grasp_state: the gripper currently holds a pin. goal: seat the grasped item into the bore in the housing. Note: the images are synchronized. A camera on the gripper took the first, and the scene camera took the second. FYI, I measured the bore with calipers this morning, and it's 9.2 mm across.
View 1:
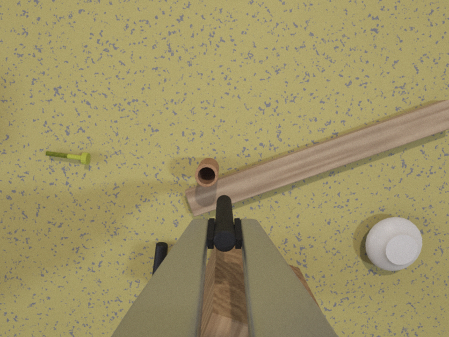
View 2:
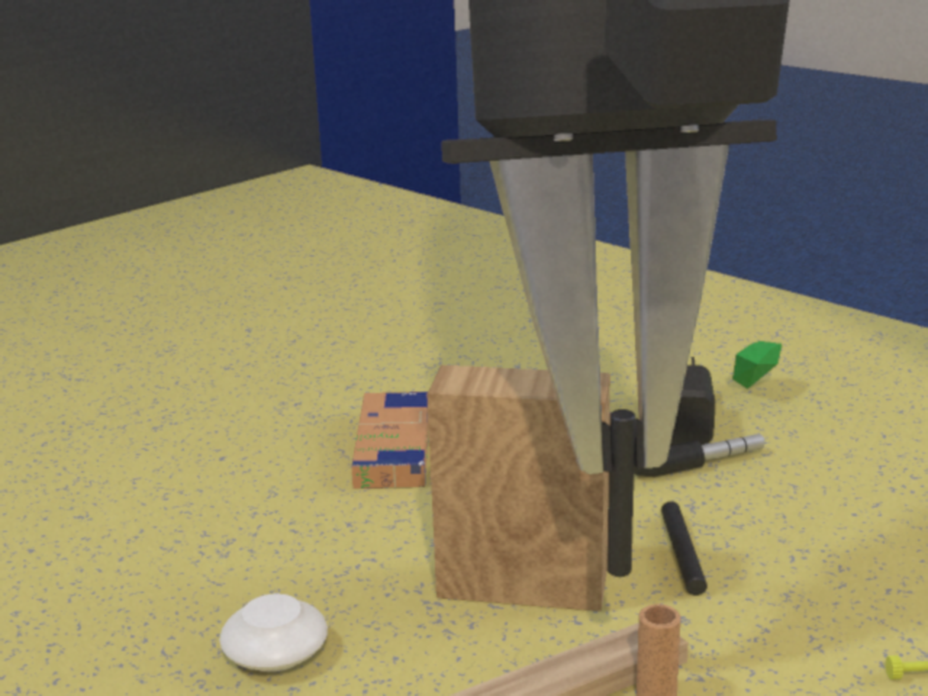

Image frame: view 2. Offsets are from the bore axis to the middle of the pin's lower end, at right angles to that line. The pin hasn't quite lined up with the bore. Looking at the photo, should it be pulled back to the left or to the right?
It should be pulled back to the right.

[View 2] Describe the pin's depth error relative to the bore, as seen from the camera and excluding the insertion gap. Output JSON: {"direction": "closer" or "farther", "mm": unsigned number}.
{"direction": "farther", "mm": 8.3}

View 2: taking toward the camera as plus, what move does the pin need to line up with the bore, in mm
+8.3 mm

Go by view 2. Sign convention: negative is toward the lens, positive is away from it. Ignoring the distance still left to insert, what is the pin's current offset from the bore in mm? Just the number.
8.3
